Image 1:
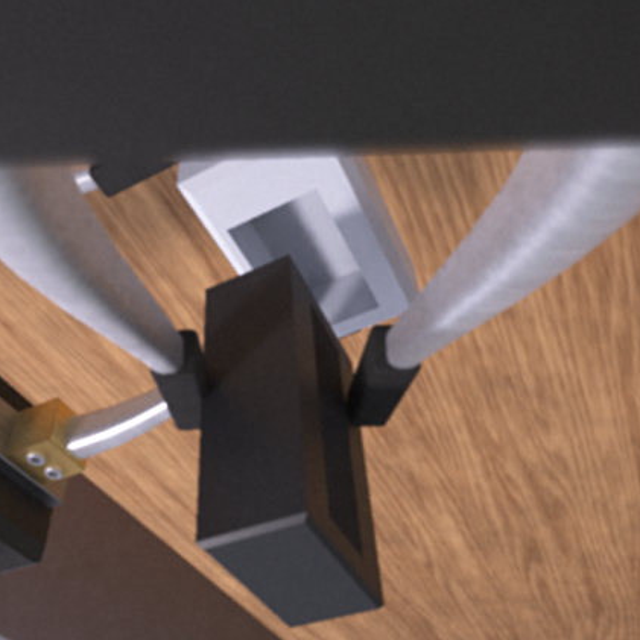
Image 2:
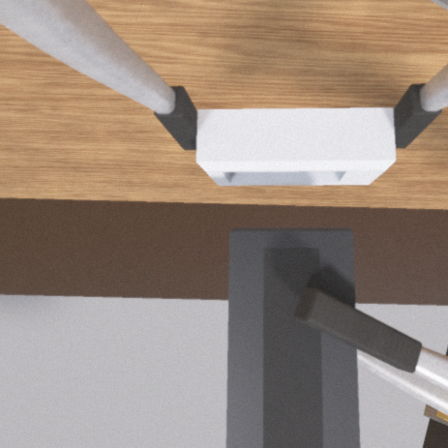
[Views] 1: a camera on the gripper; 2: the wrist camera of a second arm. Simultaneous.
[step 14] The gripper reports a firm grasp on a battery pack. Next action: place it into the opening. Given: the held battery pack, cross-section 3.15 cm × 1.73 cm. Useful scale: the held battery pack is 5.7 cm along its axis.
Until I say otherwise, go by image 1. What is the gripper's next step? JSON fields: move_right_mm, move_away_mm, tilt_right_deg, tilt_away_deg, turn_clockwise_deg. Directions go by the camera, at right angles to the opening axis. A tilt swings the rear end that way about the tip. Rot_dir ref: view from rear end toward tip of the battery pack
{"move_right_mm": 5.6, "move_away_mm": -0.7, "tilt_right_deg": 0, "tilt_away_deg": 0, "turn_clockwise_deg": -1}
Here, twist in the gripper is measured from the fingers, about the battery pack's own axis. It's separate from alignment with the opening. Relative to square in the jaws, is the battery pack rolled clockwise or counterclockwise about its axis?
counterclockwise
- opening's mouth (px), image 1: x=306, y=270
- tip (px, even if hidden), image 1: x=282, y=324
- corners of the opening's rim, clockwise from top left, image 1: x=226, y=230, x=316, y=188, x=380, y=307, x=298, y=338
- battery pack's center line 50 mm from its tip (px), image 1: x=294, y=542
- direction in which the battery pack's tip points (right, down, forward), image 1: [0.01, -0.78, 0.62]
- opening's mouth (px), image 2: x=284, y=177
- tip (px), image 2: x=290, y=229
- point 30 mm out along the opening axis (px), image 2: x=284, y=284
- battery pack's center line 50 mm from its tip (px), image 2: x=291, y=429
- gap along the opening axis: 15.3 mm
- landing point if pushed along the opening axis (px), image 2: x=289, y=174
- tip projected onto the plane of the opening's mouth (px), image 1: x=280, y=275
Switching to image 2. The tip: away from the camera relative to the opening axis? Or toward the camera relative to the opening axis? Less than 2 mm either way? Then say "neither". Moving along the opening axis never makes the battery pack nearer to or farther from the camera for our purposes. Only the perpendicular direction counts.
toward
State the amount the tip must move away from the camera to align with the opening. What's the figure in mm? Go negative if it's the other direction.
5.4
